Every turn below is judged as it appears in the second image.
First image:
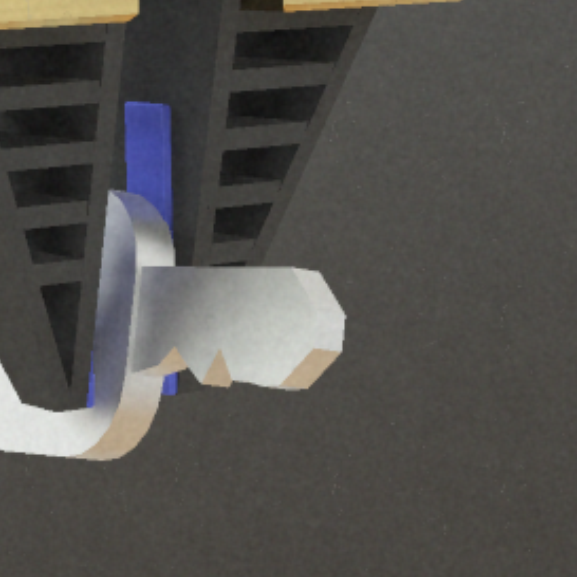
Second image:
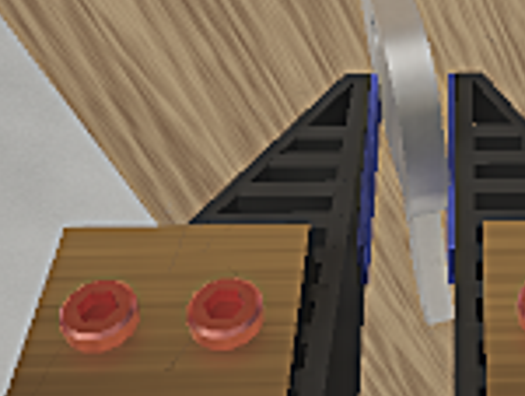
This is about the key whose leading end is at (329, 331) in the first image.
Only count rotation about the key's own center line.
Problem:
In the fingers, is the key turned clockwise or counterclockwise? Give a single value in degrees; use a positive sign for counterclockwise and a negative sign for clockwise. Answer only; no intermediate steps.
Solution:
13
